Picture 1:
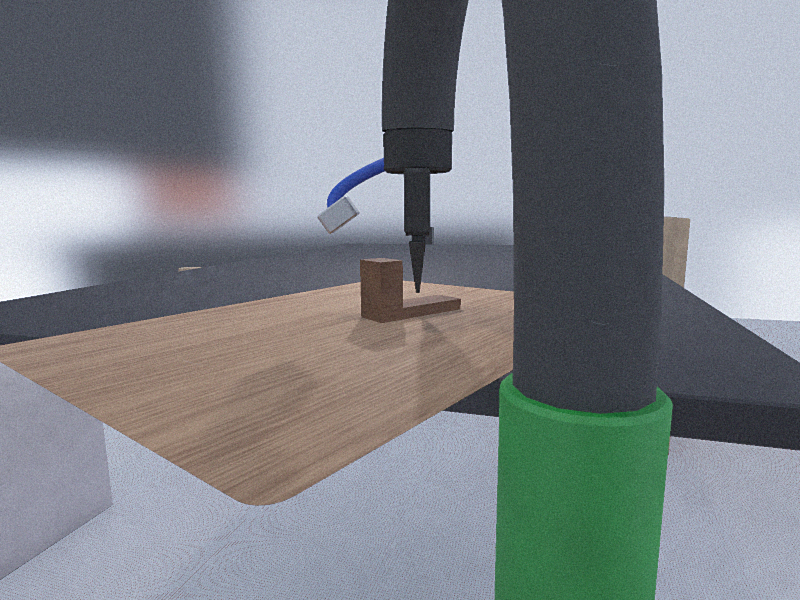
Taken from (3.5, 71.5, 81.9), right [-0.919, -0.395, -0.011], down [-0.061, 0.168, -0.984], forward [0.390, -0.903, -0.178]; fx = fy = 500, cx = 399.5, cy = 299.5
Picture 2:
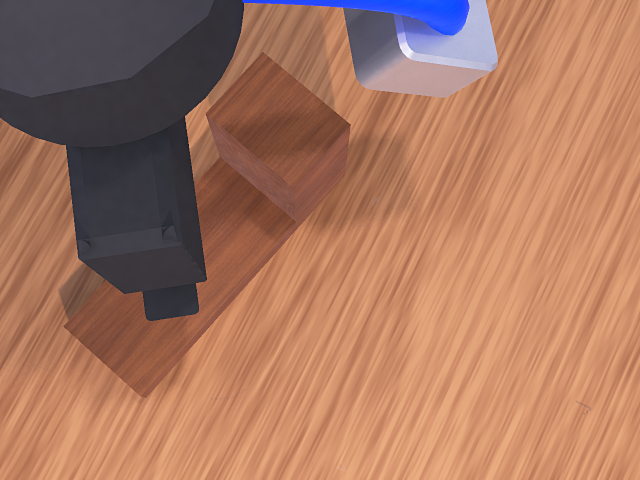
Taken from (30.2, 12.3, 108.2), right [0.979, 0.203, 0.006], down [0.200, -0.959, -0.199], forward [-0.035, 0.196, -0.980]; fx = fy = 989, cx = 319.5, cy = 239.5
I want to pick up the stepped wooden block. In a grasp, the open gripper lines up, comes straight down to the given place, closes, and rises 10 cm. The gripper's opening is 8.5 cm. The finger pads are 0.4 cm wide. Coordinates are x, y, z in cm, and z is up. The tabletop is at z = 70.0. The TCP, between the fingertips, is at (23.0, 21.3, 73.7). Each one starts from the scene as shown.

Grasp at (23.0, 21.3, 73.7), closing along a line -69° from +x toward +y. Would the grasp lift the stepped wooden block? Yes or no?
No

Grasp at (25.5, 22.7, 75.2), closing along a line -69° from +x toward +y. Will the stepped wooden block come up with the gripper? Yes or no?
No

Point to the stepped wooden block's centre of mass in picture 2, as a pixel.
(243, 197)
